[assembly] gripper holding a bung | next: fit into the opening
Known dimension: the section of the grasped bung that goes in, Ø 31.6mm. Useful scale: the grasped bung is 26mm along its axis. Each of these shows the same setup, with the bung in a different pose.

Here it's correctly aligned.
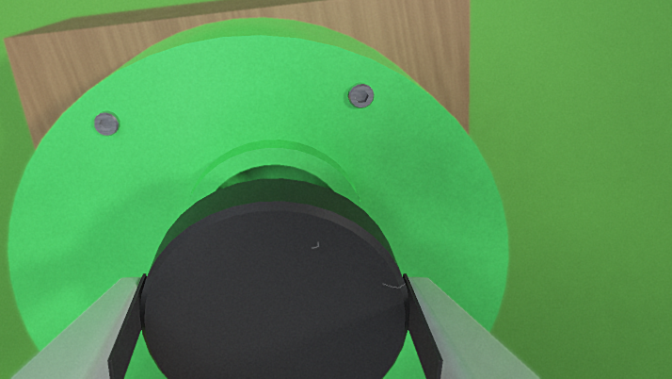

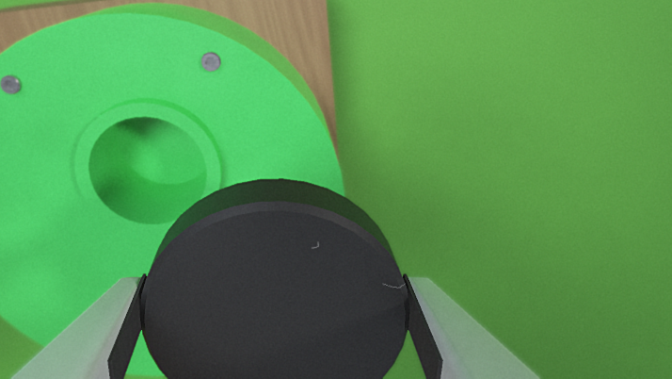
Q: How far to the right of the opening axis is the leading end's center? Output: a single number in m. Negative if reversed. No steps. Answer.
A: 0.033
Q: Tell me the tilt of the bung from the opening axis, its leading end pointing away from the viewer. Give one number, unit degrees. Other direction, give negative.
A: 0
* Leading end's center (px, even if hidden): [274, 236]
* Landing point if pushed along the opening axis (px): [274, 176]
